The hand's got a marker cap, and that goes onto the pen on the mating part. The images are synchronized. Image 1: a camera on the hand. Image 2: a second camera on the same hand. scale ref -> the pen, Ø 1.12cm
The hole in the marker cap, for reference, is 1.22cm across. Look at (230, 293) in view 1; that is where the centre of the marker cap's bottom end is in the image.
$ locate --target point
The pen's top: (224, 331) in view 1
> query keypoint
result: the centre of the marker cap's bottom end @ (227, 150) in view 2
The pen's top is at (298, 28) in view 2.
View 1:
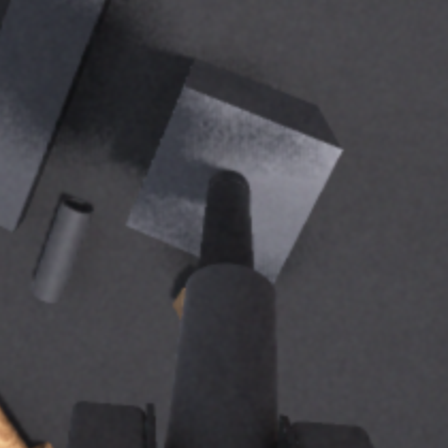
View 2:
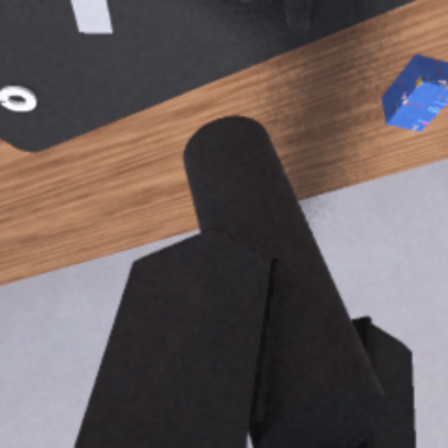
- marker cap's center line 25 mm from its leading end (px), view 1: (222, 422)
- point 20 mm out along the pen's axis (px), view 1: (222, 388)
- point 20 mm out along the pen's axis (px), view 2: (303, 115)
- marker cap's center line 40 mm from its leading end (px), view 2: (298, 359)
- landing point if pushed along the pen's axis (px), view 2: (231, 72)
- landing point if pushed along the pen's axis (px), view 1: (231, 251)
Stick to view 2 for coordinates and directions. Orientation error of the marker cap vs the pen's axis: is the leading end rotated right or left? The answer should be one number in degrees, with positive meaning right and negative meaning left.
-16
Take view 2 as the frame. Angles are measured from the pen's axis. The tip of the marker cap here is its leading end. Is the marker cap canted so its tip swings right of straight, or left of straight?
Left
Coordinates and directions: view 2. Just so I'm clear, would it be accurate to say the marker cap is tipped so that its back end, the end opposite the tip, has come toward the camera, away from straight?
Yes
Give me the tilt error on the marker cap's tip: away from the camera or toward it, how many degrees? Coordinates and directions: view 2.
Away from the camera, 15°
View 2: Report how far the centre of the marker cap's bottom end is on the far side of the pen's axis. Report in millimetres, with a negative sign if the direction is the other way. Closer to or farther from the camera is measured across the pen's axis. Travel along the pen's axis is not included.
13
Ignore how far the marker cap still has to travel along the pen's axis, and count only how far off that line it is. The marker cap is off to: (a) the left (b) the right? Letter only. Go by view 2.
a
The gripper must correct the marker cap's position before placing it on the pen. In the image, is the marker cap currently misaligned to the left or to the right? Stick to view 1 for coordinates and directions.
To the right
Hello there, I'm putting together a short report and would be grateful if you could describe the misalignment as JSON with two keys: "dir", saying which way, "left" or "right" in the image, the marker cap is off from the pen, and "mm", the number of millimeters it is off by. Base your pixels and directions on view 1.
{"dir": "right", "mm": 1}
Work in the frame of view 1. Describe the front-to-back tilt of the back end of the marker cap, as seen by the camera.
Leaning away from the camera
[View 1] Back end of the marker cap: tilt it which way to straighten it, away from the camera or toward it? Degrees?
Toward the camera, 22°
